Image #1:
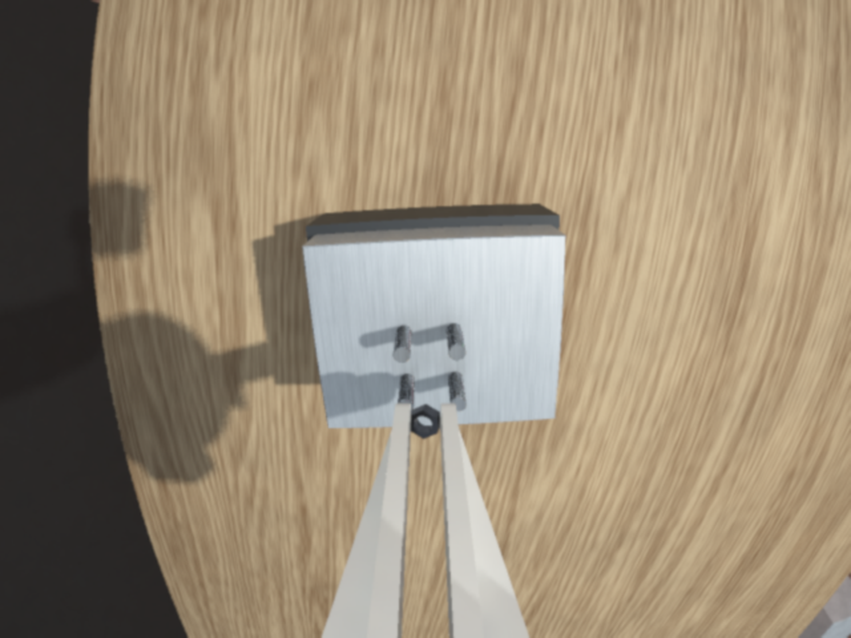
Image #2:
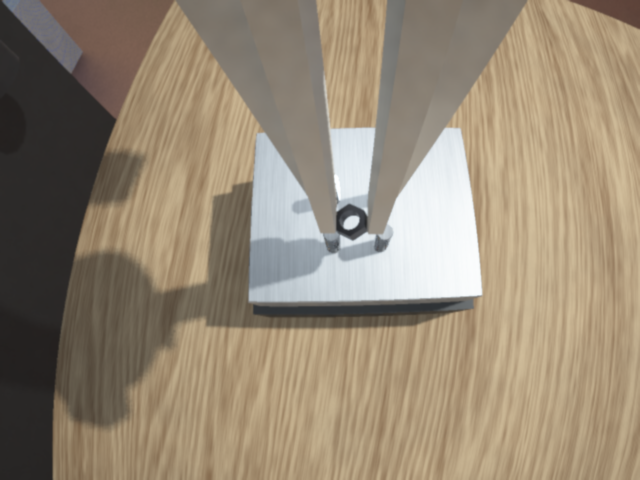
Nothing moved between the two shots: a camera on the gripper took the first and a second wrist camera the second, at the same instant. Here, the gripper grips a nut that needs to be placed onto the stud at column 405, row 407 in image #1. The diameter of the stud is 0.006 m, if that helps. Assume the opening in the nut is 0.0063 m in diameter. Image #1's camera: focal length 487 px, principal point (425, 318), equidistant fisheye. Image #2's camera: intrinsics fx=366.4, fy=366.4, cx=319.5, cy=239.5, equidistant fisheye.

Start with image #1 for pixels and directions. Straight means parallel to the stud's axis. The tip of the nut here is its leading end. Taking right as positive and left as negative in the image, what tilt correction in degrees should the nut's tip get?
-13°
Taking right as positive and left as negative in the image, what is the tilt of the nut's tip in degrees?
13°
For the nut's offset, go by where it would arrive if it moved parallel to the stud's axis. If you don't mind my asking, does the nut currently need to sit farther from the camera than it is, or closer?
farther
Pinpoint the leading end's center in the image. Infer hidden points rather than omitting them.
(426, 417)
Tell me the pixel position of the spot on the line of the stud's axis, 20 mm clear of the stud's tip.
(403, 439)
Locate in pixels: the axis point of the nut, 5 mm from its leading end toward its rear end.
(423, 424)
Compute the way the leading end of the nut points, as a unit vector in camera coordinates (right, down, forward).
[0.23, -0.30, 0.93]
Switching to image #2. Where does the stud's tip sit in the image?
(331, 233)
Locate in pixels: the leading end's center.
(353, 225)
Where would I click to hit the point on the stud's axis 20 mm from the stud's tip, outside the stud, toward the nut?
(327, 215)
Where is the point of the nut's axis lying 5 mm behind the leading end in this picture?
(349, 219)
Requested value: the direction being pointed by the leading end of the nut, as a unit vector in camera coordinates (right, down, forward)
[0.31, 0.28, 0.91]
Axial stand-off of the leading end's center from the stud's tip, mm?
8.1 mm
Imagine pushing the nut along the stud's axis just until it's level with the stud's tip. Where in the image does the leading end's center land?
(352, 231)
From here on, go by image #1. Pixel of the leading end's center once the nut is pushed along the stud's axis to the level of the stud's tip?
(426, 405)
